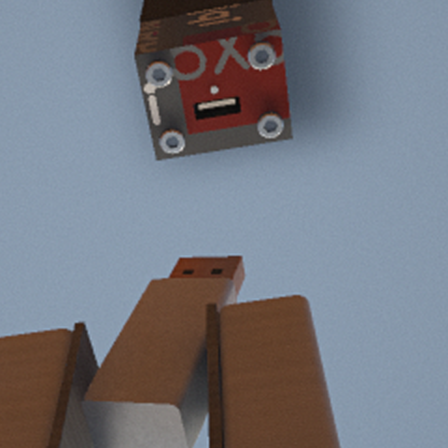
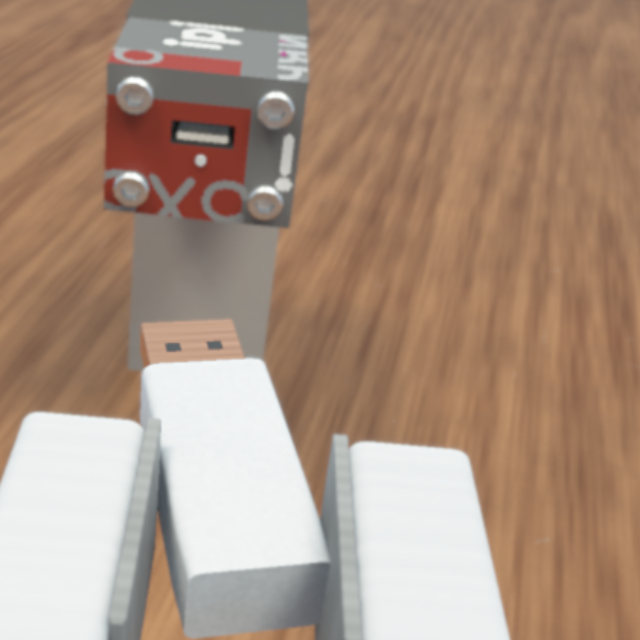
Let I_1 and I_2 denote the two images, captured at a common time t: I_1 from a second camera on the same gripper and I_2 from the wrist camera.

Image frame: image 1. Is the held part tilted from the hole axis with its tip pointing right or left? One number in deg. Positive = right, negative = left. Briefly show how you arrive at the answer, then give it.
Tip at (212, 266)
30 mm back along its center line: (165, 365)
If it were straight, that would be at (215, 374)
The difference has a component of 50.1 px left
At about 6.64 px/mm, that's 50.1 / 6.64 = 7.5 mm
Its back end leans asin(7.5 / 30) = 14° that way, so its tip points right
Answer: 14
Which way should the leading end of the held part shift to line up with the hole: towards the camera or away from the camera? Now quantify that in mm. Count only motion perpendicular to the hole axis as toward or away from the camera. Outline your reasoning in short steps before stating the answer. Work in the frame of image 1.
Image 1: tip at (212, 266), hole at (217, 108)
Image 2: tip at (185, 334), hole at (202, 134)
Let g be the gap along the axis, d the offset away from image 1's camera, and s the offset to the right in image 1
s ≈ -2.9 mm
In image 1 it looks 28.3 mm out along the axis: 0.36 g + 0.93 d + 0.02 s = 28.3
In image 2 it looks 25.5 mm out along the axis: 0.36 g - 0.93 d = 25.5
Solving: g = 74.8 mm, d = 1.5 mm
Answer: 1.5 mm towards
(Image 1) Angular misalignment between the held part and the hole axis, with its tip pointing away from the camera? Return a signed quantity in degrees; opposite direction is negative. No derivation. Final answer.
3
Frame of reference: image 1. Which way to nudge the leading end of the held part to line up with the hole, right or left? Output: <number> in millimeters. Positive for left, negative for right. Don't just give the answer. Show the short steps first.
Tip at (212, 266), hole at (217, 108)
Gap along the axis ≈ 74.8 mm
Pushed straight in, it lands at (206, 114)
Its miss has a component of 10.9 px left
Scale that way ≈ 3.8 px/mm
Offset = 10.9 / 3.8 = 2.9 mm
Answer: -2.9
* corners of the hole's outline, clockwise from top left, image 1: (192, 103), (239, 95), (241, 112), (195, 120)
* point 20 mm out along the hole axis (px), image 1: (219, 138)
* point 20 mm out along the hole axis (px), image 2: (194, 175)
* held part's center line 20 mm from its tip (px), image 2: (213, 434)
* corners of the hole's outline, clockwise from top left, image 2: (171, 119), (235, 126), (233, 149), (170, 143)
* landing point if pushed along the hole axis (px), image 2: (218, 130)
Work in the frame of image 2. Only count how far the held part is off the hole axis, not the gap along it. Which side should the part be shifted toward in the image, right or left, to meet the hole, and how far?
Left, 2.9 mm
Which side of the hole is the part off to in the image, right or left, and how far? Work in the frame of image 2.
Right, 2.9 mm
